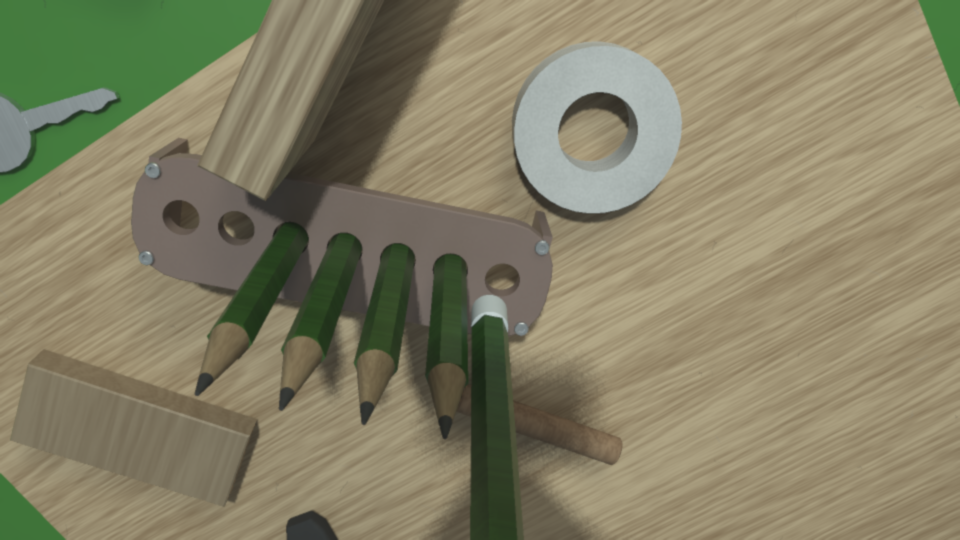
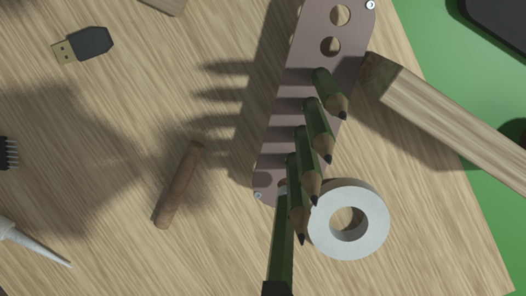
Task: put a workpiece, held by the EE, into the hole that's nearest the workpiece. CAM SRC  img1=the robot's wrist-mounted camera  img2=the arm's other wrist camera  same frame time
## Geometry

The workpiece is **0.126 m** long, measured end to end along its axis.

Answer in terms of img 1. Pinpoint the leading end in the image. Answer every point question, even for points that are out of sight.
[489, 309]

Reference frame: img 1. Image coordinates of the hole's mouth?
[502, 280]

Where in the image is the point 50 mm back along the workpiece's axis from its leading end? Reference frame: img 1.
[492, 406]

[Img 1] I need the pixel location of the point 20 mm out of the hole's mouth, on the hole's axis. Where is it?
[505, 305]

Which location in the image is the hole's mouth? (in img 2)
[286, 186]

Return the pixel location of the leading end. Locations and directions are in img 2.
[286, 193]

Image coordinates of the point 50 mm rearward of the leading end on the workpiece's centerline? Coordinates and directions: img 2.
[282, 238]

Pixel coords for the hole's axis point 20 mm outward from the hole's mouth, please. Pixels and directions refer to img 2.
[286, 200]

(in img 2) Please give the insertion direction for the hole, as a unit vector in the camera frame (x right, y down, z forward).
[0.04, -0.31, 0.95]

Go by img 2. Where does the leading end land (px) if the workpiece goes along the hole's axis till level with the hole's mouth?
[285, 178]

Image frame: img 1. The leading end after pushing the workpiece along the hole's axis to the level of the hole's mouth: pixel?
[486, 282]

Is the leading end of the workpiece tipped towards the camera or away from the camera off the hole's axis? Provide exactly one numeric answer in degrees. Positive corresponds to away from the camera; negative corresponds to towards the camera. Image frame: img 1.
-2

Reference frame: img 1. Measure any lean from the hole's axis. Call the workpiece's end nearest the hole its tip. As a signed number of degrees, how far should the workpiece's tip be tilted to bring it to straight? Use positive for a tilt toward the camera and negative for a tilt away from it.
-2°

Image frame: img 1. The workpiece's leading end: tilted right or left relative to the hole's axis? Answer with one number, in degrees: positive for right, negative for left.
1

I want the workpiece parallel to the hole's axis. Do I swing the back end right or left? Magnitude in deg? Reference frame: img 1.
right, 1°
